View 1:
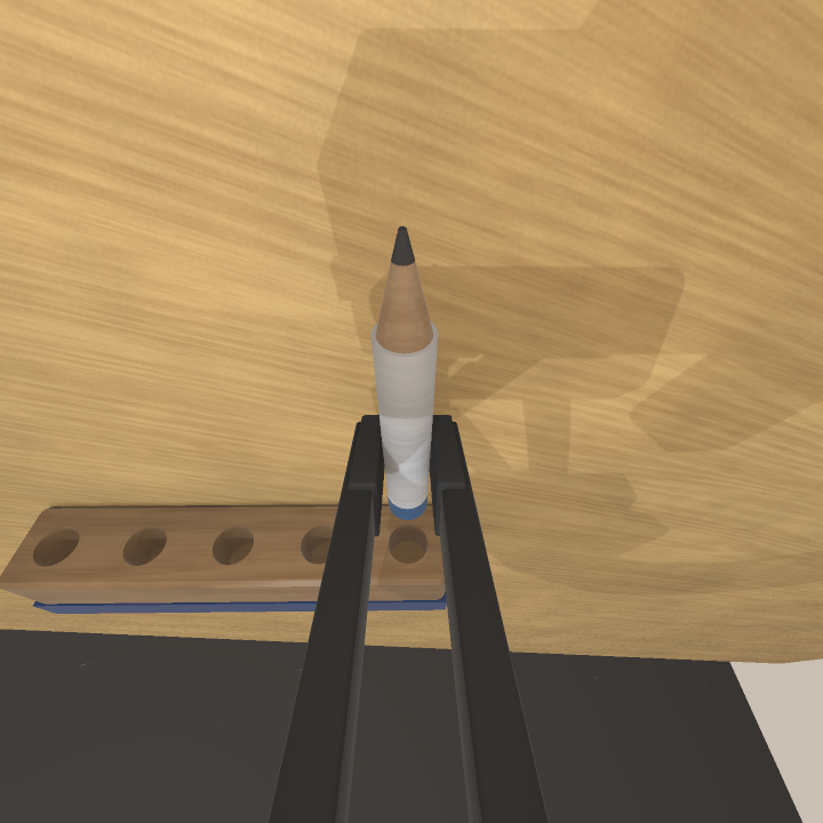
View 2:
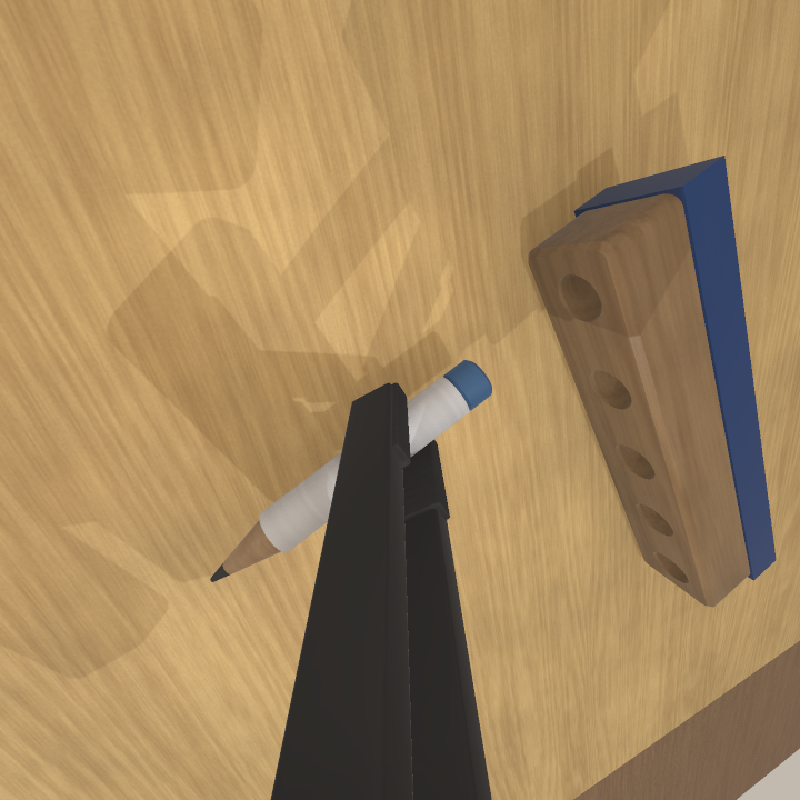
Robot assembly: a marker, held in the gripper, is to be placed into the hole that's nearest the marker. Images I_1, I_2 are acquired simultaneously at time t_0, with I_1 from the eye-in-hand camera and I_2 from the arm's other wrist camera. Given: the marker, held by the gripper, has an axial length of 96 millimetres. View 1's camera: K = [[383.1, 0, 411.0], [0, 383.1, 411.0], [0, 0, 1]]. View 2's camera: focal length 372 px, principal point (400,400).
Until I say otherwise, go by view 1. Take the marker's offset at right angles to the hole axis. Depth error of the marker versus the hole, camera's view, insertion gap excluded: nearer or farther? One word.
nearer
